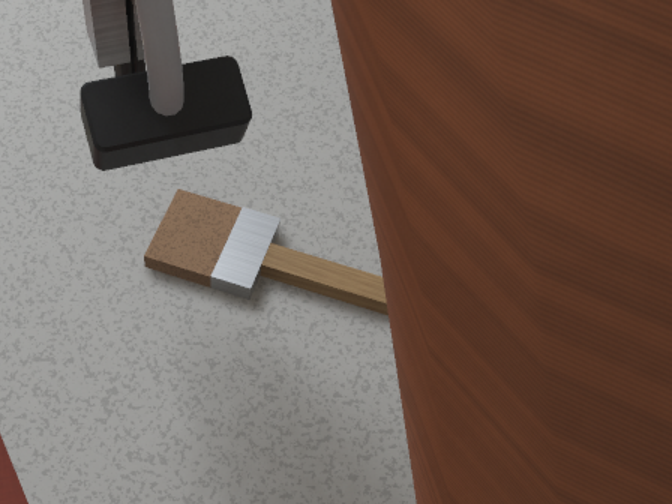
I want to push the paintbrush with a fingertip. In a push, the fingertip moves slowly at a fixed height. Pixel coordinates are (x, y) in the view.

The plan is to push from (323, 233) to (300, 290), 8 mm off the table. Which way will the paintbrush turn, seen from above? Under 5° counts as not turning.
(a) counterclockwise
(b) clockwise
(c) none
b
